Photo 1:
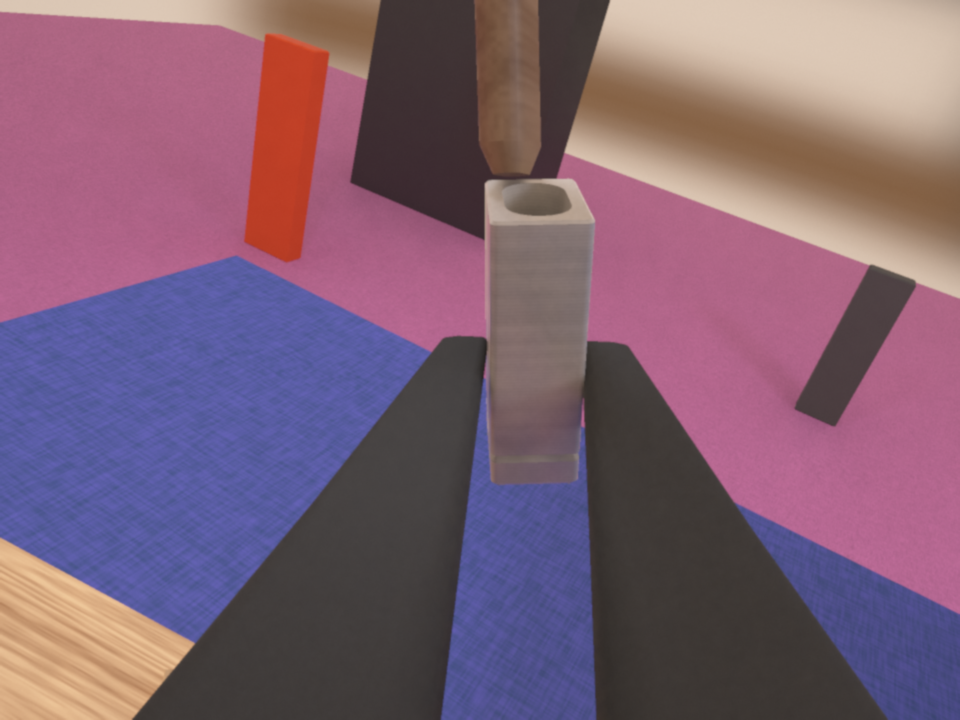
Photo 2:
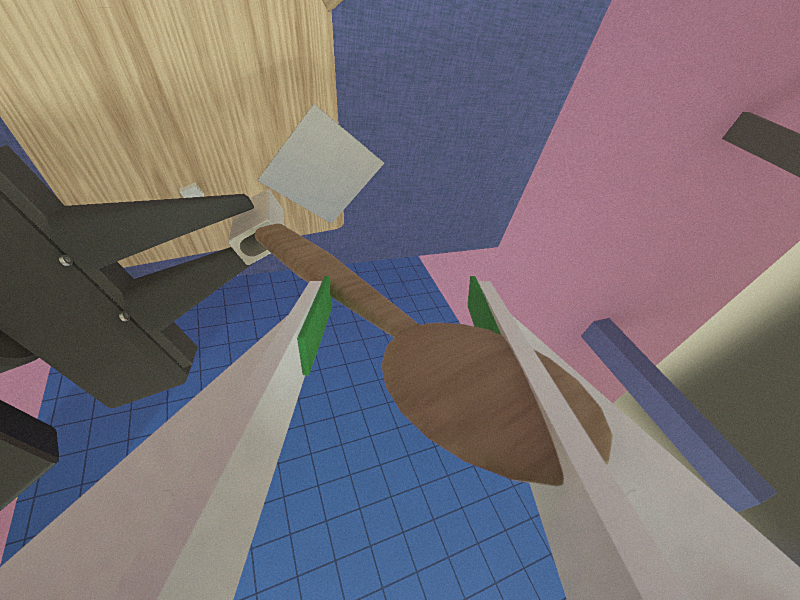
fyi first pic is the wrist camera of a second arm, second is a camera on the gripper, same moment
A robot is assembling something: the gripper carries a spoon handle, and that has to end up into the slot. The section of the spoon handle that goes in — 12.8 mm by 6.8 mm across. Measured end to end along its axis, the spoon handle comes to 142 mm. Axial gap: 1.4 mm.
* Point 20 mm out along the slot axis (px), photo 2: (256, 266)
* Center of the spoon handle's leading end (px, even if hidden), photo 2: (268, 231)

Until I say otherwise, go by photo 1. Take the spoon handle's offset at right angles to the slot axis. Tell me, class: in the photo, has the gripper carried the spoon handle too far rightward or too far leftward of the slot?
It has carried it too far leftward.

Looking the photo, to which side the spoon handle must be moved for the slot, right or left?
Right

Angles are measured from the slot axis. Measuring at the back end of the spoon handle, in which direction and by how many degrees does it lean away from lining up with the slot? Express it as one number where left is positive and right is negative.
+2°

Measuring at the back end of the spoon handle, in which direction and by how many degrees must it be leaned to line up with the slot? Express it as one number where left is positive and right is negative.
-2°
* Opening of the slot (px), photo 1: (536, 198)
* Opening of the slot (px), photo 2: (257, 243)

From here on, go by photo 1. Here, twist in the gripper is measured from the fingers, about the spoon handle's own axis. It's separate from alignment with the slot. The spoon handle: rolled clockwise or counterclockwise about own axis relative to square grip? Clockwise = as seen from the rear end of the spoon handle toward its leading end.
Counterclockwise
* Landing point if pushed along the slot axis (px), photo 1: (511, 184)
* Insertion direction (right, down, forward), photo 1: [0.01, 0.87, 0.49]

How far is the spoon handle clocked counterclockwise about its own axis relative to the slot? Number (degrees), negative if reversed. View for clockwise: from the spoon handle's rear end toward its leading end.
-23
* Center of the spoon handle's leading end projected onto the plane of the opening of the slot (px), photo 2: (268, 230)

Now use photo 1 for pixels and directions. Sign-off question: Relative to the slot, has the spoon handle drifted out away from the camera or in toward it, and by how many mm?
Out away from the camera, 7 mm

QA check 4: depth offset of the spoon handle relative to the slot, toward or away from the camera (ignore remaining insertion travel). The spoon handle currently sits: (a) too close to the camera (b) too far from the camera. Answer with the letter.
b
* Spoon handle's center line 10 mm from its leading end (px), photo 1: (509, 101)
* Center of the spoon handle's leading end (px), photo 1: (511, 174)

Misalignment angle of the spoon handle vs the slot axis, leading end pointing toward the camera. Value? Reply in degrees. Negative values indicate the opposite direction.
20

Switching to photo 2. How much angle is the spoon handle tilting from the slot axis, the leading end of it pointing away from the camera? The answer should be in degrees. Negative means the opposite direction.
13

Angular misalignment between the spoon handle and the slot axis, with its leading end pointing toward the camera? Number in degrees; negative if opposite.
-13
